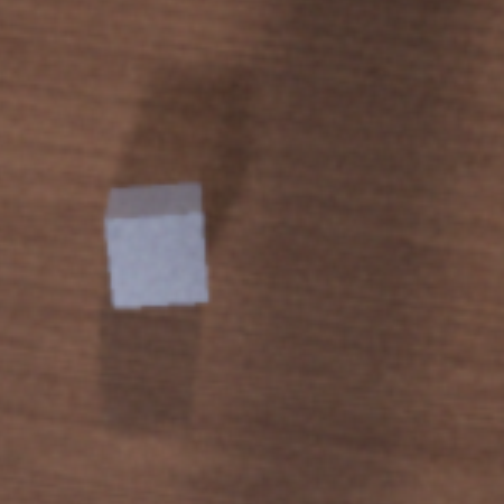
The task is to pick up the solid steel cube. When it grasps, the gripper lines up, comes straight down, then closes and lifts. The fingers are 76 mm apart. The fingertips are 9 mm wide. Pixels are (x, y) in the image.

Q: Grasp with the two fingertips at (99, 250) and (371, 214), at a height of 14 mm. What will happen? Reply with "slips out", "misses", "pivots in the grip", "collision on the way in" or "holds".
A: holds
